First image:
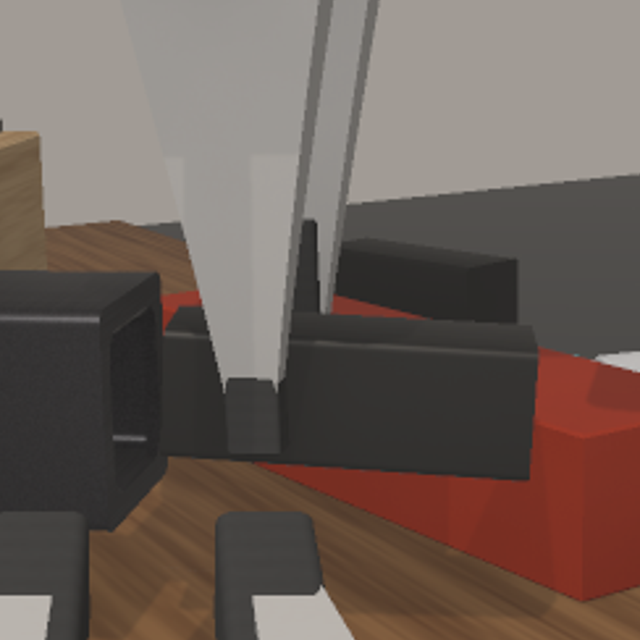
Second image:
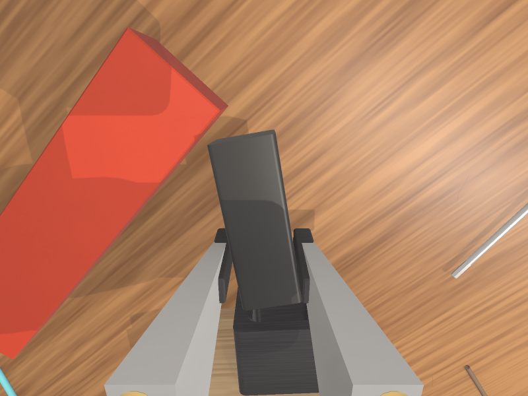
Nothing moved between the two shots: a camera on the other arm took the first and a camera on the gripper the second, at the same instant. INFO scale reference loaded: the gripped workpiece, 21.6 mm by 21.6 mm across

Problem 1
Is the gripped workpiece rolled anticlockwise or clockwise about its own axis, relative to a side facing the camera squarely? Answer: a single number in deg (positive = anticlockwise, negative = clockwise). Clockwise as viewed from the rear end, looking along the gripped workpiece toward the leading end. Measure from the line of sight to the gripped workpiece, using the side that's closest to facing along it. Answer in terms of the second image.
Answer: -5
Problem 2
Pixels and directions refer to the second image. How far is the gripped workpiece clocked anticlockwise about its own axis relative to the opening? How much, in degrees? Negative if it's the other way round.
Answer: 0
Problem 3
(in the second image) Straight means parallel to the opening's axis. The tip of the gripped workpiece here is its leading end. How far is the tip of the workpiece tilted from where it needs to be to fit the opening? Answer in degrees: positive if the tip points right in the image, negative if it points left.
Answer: +7°
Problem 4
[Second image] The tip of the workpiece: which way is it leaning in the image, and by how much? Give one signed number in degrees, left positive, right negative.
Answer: -7°
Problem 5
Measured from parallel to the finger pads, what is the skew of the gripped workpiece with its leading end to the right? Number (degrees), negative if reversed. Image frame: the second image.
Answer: +10
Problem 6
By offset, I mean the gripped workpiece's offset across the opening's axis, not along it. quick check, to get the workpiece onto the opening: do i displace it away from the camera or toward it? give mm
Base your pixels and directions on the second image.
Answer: away from the camera, 2 mm
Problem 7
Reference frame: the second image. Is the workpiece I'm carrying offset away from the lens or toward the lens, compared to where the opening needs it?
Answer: It's offset toward the lens.
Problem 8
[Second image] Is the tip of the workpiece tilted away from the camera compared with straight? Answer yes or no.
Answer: no
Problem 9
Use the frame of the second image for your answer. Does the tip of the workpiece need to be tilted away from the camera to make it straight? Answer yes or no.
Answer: yes
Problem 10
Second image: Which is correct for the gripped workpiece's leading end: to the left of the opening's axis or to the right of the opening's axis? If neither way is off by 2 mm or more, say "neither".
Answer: left
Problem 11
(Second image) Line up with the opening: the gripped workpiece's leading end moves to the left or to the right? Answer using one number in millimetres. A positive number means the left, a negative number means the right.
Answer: -4
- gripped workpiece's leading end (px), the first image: x=170, y=378
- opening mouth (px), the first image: x=136, y=396
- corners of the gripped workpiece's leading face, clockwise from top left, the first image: x=181, y=303, x=177, y=423, x=159, y=458, x=163, y=329
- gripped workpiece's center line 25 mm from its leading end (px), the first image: x=319, y=388
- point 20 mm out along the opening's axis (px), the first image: x=253, y=400
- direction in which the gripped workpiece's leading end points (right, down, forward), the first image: [-0.99, -0.06, 0.14]
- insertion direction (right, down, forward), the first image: [-0.96, -0.02, 0.27]
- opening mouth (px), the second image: x=282, y=296
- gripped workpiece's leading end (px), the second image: x=271, y=289
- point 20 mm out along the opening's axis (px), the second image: x=280, y=252
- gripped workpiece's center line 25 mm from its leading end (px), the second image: x=260, y=230
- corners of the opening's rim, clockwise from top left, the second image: x=253, y=280, x=307, y=278, x=316, y=315, x=251, y=318
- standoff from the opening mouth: 5 mm
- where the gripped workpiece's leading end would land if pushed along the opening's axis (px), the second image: x=272, y=300
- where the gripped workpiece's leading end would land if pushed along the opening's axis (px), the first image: x=141, y=378
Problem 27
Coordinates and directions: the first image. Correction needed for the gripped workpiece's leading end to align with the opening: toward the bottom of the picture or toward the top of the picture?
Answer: down
